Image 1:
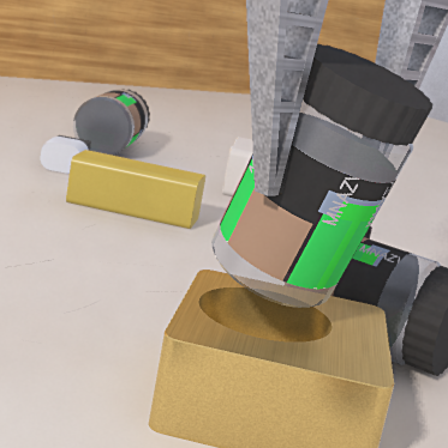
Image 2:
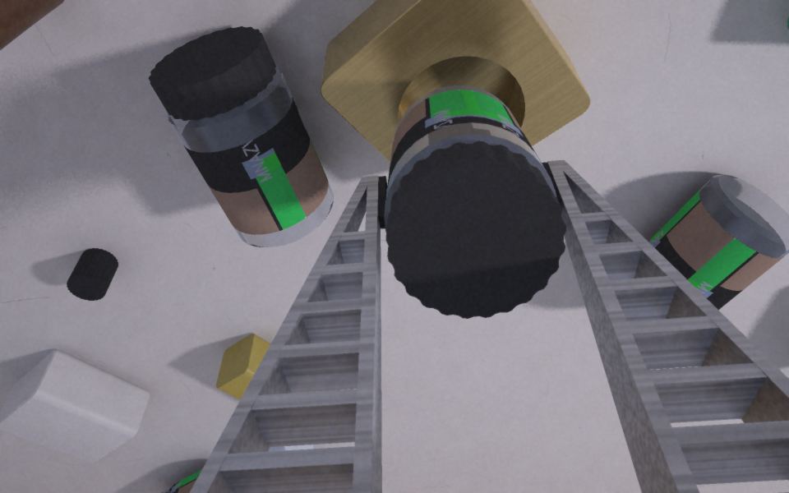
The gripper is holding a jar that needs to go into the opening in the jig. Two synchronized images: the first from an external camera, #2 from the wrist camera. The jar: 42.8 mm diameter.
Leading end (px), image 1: (269, 270)
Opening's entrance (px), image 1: (265, 312)
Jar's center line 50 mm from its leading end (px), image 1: (336, 140)
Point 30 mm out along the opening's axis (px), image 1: (283, 226)
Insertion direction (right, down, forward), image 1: [-0.17, 0.96, 0.24]
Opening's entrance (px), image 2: (461, 116)
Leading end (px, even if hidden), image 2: (456, 148)
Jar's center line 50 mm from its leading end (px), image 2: (467, 205)
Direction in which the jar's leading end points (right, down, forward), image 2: [0.03, -0.45, 0.89]
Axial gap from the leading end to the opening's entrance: 13.0 mm
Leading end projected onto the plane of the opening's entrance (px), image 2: (452, 127)
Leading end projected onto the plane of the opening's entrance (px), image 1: (261, 306)
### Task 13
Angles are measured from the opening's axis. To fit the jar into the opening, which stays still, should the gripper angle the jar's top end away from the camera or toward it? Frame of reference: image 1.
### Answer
Angle the top end 9 degrees away from the camera.
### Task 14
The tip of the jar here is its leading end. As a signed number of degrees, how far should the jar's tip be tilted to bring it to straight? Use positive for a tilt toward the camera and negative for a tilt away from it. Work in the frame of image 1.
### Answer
+9°
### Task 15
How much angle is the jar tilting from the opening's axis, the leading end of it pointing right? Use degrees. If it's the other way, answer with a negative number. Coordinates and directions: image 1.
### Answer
-14
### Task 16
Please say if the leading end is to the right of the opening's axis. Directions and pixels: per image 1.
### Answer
No
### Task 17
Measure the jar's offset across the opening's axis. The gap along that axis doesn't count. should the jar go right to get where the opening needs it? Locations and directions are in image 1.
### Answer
yes
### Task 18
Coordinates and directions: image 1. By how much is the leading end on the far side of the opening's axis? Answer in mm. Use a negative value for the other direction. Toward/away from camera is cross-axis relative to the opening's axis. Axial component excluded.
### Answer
5.0
